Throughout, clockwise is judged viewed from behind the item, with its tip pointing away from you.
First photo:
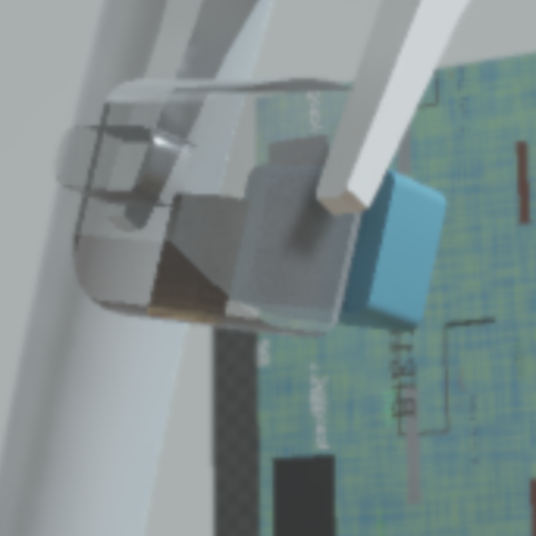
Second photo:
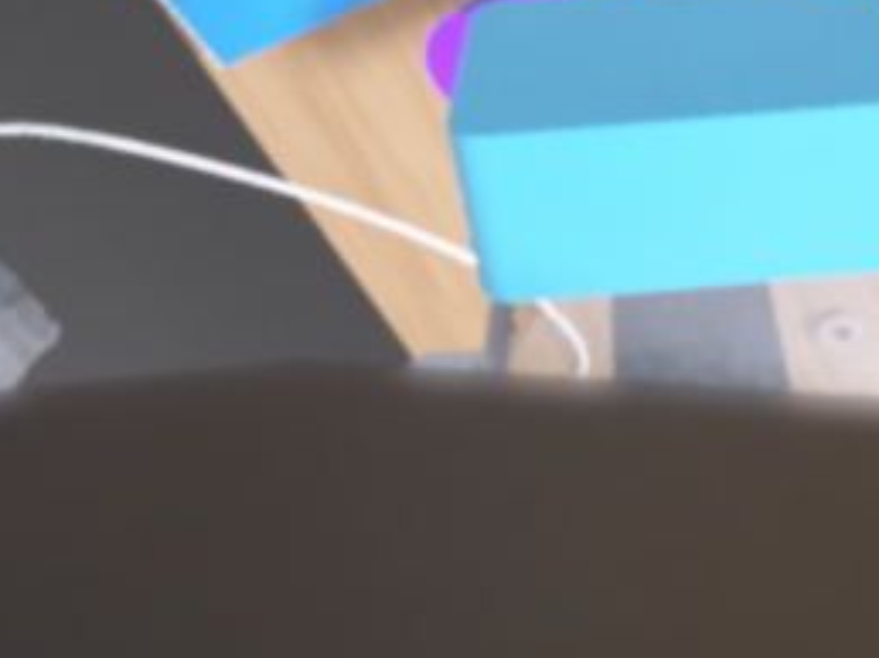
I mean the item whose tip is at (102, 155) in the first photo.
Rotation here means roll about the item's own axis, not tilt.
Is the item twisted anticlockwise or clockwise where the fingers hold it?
anticlockwise

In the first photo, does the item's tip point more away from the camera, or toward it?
toward
